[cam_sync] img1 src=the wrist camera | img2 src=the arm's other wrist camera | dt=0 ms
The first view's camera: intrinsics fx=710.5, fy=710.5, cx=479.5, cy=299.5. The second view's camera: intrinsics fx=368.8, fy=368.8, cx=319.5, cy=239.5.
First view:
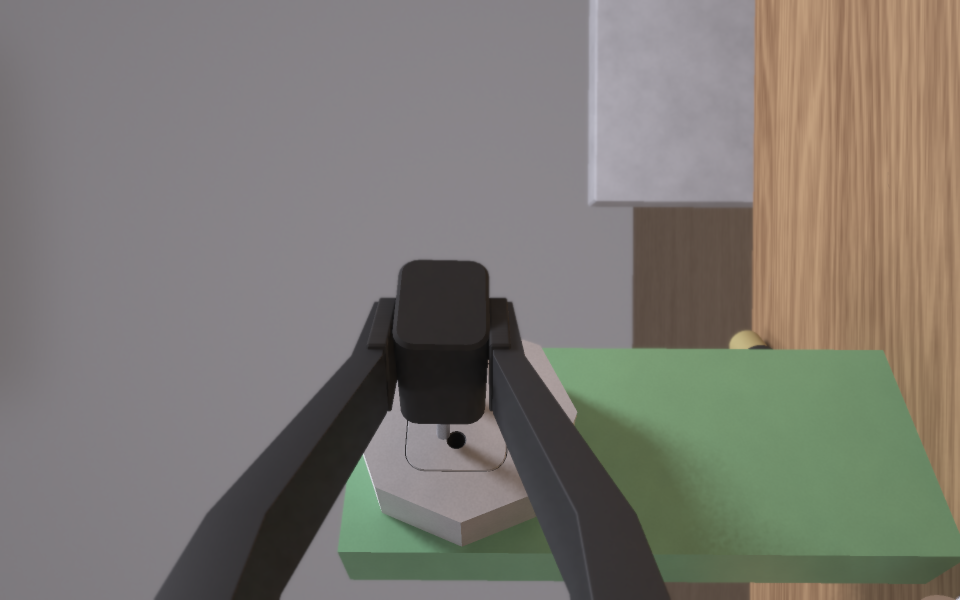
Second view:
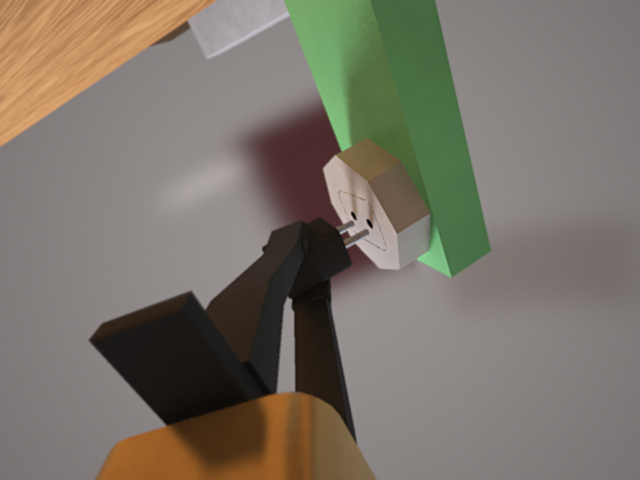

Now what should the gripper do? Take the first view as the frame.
Swing the gripped power plug's tail end 2° to the near side, pivoting on its leading end. Shift the gripped power plug 4 mm right and 1 mm to the near side. Then slide it straight in.
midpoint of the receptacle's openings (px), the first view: (457, 414)
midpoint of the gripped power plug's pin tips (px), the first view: (444, 409)
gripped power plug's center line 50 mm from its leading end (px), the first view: (442, 312)
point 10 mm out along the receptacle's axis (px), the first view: (456, 398)
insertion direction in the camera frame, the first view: [0.00, 0.62, 0.78]
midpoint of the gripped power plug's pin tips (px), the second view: (360, 227)
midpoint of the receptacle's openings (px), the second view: (361, 219)
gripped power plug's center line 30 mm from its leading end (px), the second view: (315, 251)
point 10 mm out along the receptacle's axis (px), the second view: (346, 228)
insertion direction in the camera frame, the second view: [0.84, -0.50, 0.21]
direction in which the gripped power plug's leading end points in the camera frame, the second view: [0.87, -0.46, 0.18]
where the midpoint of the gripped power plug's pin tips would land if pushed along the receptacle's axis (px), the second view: (363, 225)
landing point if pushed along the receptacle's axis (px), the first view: (444, 412)
